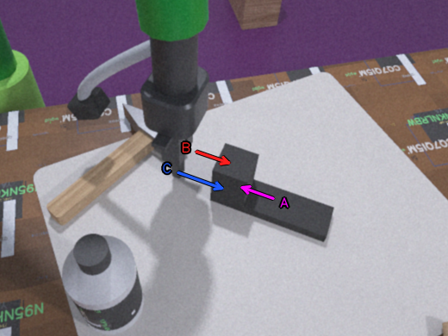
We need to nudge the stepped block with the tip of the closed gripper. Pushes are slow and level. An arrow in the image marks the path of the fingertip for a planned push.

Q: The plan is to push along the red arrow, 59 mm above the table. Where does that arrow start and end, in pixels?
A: From [196, 151] to [228, 162]

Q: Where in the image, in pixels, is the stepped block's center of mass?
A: [252, 188]

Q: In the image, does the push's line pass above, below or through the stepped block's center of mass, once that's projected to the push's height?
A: Through it

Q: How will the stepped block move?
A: It slides along with almost no turn.
